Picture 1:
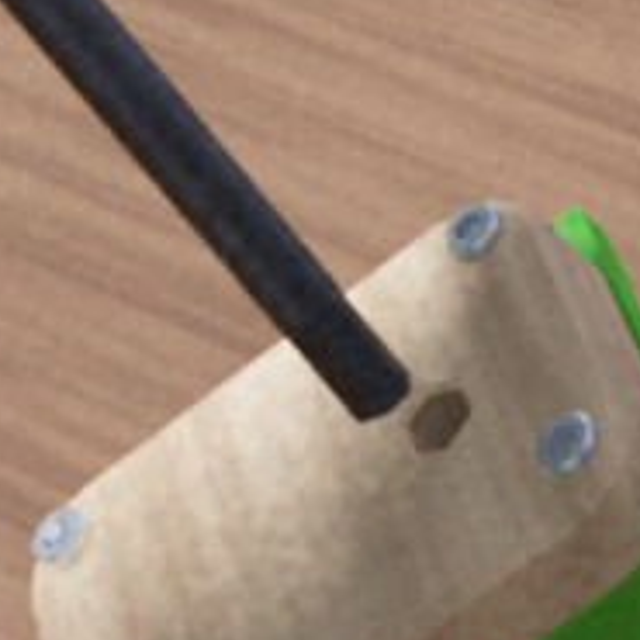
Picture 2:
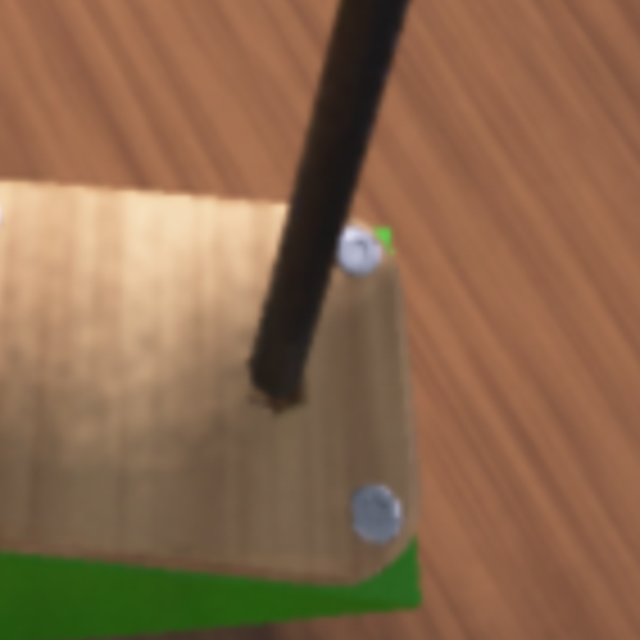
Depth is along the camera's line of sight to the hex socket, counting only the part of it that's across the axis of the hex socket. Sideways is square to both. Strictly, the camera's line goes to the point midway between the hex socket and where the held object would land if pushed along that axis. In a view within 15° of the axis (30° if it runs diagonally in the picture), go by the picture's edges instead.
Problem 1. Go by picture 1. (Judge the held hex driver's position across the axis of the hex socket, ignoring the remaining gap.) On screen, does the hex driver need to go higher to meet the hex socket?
Yes

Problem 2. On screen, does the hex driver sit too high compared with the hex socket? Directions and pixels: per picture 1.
No

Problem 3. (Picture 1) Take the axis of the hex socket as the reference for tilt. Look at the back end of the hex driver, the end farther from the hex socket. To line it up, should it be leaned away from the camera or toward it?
Toward it

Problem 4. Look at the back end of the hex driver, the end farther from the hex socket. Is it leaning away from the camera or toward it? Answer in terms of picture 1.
Away

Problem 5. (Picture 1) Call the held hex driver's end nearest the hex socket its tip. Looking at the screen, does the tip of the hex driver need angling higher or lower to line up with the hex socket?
Higher

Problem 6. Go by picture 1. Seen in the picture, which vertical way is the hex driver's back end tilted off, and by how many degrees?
Up, 10°
